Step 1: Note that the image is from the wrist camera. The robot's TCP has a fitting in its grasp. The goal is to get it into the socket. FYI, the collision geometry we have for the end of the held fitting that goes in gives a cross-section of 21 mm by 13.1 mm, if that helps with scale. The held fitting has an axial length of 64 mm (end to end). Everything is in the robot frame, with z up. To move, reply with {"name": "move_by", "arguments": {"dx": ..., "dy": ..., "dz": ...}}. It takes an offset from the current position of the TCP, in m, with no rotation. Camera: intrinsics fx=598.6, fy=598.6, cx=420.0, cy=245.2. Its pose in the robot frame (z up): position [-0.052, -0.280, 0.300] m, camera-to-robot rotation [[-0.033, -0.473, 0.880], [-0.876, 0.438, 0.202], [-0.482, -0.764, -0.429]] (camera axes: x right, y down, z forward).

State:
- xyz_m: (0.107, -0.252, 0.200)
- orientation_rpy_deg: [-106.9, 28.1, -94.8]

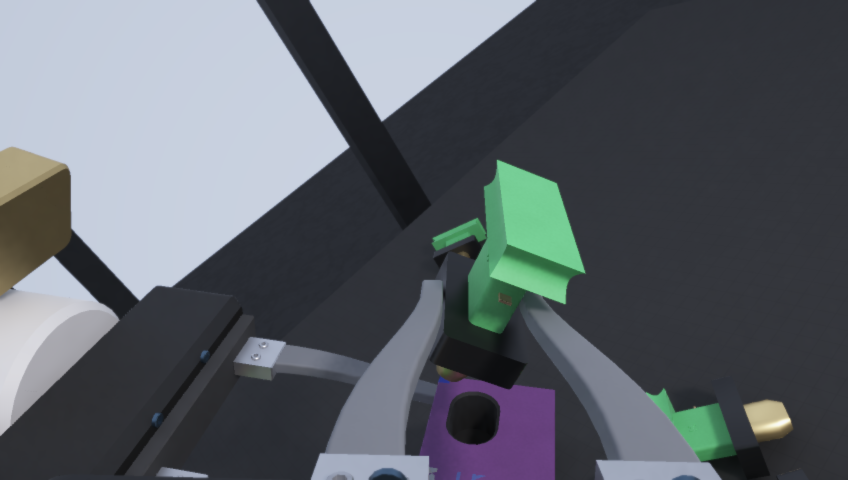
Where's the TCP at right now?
(0.107, -0.252, 0.200)

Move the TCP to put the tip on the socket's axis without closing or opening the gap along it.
{"name": "move_by", "arguments": {"dx": -0.002, "dy": -0.008, "dz": -0.004}}
